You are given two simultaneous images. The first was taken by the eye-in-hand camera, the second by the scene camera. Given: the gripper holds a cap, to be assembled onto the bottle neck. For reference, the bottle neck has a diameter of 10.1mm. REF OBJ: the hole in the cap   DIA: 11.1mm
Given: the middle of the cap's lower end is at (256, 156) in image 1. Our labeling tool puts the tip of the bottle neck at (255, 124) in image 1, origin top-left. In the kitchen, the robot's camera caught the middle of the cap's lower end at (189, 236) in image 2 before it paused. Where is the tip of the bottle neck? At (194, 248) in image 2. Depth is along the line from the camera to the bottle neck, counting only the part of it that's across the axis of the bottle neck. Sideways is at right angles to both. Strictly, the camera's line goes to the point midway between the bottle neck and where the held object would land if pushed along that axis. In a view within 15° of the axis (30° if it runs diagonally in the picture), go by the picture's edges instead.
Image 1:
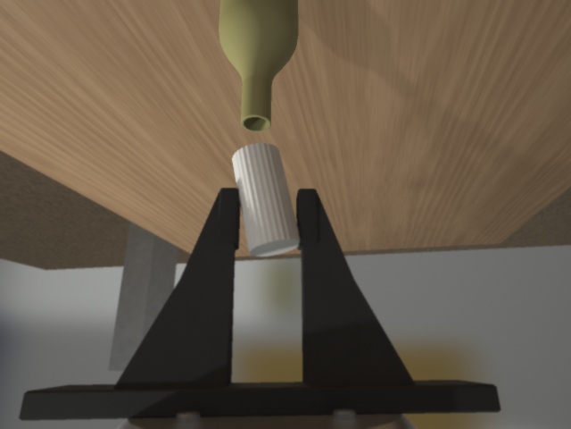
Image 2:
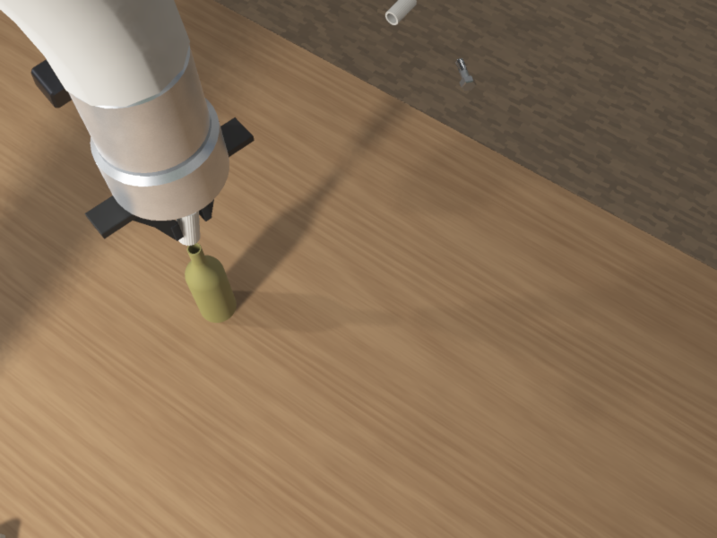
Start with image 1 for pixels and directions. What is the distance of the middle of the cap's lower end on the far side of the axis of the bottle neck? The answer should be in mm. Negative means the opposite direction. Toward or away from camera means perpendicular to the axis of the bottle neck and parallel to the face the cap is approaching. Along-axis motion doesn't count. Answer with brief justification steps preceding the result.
Image 1: leading end at (256, 156), bottle neck at (255, 124)
Image 2: leading end at (189, 236), bottle neck at (194, 248)
Let g be the gap along the axis, d the offset away from image 1's camera, and s the offset to the right in image 1
s ≈ 0.4 mm
In image 1 it looks 9.7 mm out along the axis: 0.84 g + 0.55 d = 9.7
In image 2 it looks 8.7 mm out along the axis: 0.53 g - 0.83 d + 0.19 s = 8.7
Solving: g = 12.9 mm, d = -2.1 mm
So: -2.1
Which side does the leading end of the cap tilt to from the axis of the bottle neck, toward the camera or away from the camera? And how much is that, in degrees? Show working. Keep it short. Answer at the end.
If it were straight, the cap would be seen about 61° from end-on
It's seen about 60° from end-on
Its back end leans 61 - 60 = 1° toward the camera, so its leading end points away from the camera
So: 1 degree away
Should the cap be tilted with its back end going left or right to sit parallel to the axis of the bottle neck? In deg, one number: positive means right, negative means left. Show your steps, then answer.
Leading end at (256, 156)
30 mm back along its center line: (274, 246)
If it were straight, that would be at (253, 249)
The difference has a component of 21.4 px right
At about 3.49 px/mm, that's 21.4 / 3.49 = 6.1 mm
Its back end leans asin(6.1 / 30) = 12° that way, so its leading end points left
So: -12
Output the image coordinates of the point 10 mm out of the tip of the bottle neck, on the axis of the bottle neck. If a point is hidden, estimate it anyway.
(255, 150)
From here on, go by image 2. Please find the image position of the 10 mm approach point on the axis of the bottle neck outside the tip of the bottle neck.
(191, 241)
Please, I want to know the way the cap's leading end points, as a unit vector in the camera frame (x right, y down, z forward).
[-0.12, 0.59, 0.80]
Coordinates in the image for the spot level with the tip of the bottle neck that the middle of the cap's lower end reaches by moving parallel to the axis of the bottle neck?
(192, 246)
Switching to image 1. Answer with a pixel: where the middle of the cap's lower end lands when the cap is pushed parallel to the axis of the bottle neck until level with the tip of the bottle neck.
(257, 120)
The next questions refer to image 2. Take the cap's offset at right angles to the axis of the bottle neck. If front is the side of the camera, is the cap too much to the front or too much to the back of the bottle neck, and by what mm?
Too much to the back, 2.1 mm.
